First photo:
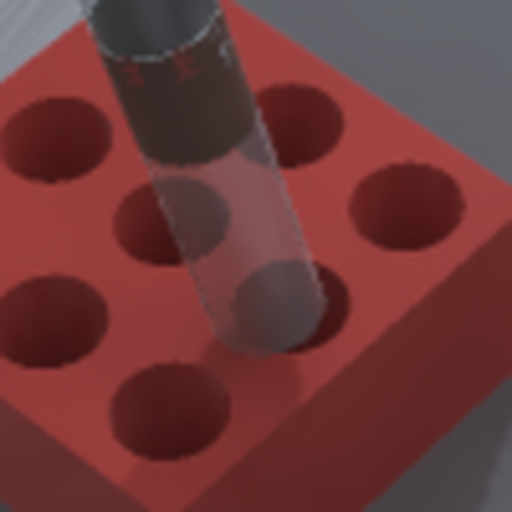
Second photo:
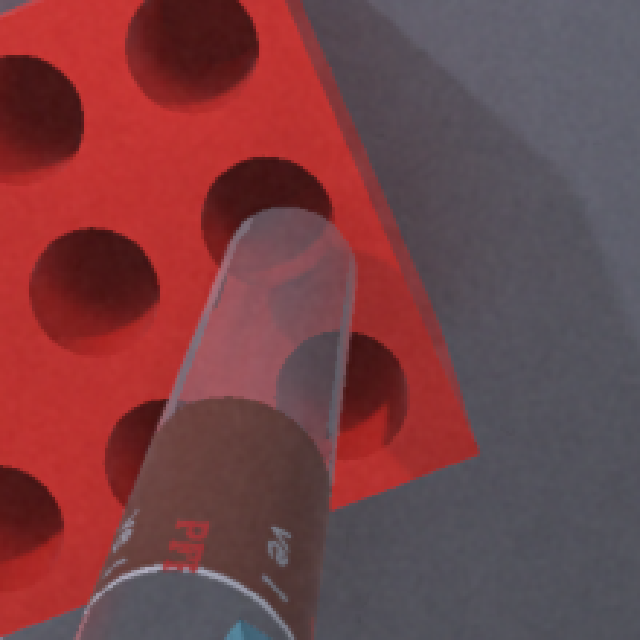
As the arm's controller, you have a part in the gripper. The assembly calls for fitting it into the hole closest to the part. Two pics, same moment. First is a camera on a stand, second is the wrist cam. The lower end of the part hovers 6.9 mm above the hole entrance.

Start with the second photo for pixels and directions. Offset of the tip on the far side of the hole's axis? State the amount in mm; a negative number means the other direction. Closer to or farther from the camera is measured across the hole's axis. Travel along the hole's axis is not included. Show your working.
The second photo: tip at [291, 267], hole at [267, 222]
The first photo: tip at [269, 314], hole at [291, 306]
Let g be the gap along the axis, d the offset away from the second photo's camera, and s the offset to the right in the second photo
s ≈ 5.7 mm
In the second photo it looks 8.8 mm out along the axis: 0.34 g + 0.94 d - 0.03 s = 8.8
In the first photo it looks -1.2 mm out along the axis: 0.63 g - 0.16 d - 0.76 s = -1.2
Solving: g = 6.8 mm, d = 7.1 mm
So: 7.1

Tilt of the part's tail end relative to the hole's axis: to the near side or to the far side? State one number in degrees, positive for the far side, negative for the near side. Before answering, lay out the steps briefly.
If it were straight, the part would be seen about 22° from end-on
It's seen about 29° from end-on
Its tail end leans 29 - 22 = 7° to the far side, so its tip points to the near side
So: 7

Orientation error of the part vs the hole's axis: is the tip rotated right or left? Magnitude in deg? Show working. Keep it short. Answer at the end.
Tip at [291, 267]
50 mm back along its center line: [254, 414]
If it were straight, that would be at [288, 387]
The difference has a component of 32.9 px left
At about 6.01 px/mm, that's 32.9 / 6.01 = 5.5 mm
Its tail end leans asin(5.5 / 50) = 6° that way, so its tip points right
So: 6° right

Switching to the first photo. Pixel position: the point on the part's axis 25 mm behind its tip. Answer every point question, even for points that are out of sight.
[242, 245]

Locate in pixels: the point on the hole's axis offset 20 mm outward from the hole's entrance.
[282, 255]

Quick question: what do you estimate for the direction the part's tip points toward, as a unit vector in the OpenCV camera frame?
[0.13, 0.57, 0.81]

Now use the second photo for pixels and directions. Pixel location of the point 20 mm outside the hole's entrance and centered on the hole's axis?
[264, 257]

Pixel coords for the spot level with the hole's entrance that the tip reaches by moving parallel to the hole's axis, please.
[291, 255]

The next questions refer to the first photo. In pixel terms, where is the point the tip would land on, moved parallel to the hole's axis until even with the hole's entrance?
[272, 331]
